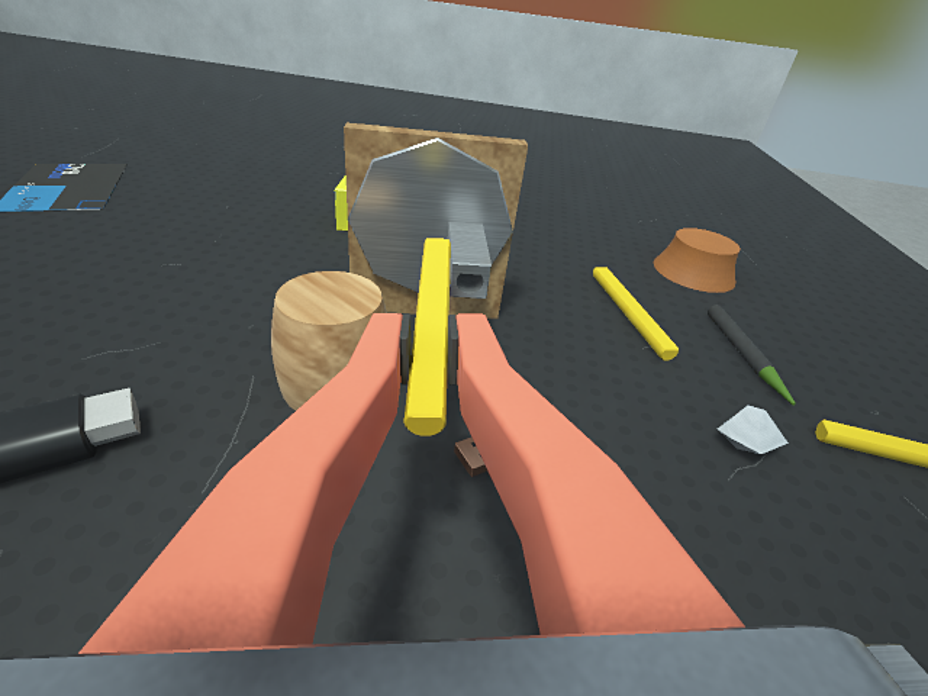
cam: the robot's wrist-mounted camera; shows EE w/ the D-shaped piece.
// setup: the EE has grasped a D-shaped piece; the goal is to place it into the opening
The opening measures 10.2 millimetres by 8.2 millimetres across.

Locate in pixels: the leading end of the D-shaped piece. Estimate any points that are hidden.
(437, 244)

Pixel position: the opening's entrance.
(469, 281)

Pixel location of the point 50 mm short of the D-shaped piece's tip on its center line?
(430, 337)

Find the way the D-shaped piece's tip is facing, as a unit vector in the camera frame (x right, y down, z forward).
[-0.01, -0.65, 0.76]

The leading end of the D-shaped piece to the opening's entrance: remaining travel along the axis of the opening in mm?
6.4 mm

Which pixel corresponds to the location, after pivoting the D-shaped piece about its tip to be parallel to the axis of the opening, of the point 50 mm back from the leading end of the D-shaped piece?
(440, 329)

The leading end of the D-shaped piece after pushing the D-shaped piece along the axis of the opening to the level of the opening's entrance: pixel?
(437, 236)

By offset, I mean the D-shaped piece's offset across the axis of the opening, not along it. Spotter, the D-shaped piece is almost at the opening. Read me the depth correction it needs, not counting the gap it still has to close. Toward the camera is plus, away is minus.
-18.9 mm

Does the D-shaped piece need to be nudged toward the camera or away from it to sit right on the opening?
Away from it

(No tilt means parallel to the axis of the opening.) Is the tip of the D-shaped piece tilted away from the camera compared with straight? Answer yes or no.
no

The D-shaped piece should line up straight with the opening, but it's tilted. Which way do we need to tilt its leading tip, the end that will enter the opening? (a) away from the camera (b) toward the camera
a

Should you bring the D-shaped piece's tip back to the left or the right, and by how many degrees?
The left, 3.0°

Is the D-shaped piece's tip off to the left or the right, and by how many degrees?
The right, 3.0°
